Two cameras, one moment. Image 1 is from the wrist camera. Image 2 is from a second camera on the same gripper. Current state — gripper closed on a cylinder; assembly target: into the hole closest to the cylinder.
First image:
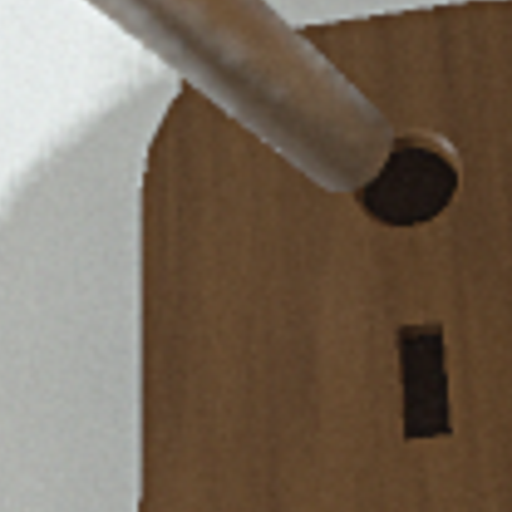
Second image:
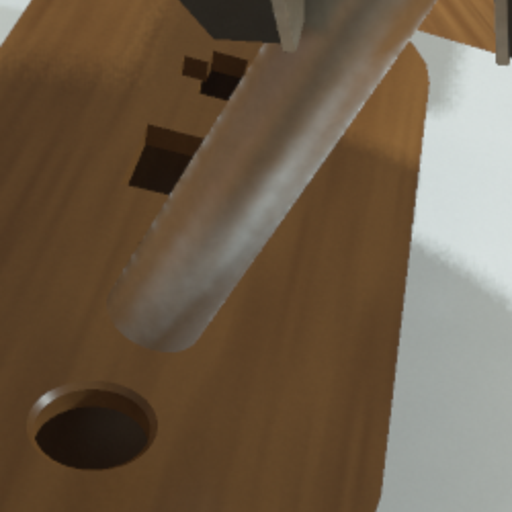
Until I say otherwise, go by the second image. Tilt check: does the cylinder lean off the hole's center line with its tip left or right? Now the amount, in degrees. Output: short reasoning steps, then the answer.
Tip at (151, 320)
30 mm back along its center line: (287, 115)
If it were straight, that would be at (183, 76)
The difference has a component of 108.2 px right
At about 12.32 px/mm, that's 108.2 / 12.32 = 8.8 mm
Its top leans asin(8.8 / 30) = 17° that way, so its tip points left
So: 17° left

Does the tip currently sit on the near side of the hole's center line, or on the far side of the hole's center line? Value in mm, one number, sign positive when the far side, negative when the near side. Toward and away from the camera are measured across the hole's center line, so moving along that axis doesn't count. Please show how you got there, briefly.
The second image: tip at (151, 320), hole at (93, 424)
The first image: tip at (353, 152), hole at (407, 177)
Let g be the gap along the axis, d the offset away from the second image's camera, and s the offset to the right in the second image
s ≈ 4.3 mm
In the second image it looks 10.7 mm out along the axis: 0.64 g + 0.77 d - 0.02 s = 10.7
In the first image it looks 4.0 mm out along the axis: 0.46 g - 0.89 d + 0.02 s = 4.0
Solving: g = 13.7 mm, d = 2.7 mm
So: +2.7

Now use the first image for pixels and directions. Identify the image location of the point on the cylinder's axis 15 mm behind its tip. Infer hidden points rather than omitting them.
(279, 86)

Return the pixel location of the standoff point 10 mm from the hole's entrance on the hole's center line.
(394, 134)

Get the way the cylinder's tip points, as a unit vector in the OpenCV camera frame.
[0.48, 0.30, 0.82]

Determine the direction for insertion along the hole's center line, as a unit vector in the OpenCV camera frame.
[0.20, 0.36, 0.91]

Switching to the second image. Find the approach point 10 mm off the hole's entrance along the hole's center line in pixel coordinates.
(99, 360)

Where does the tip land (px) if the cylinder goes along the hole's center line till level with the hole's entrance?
(139, 408)

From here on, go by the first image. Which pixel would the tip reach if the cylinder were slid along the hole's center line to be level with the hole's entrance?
(375, 209)
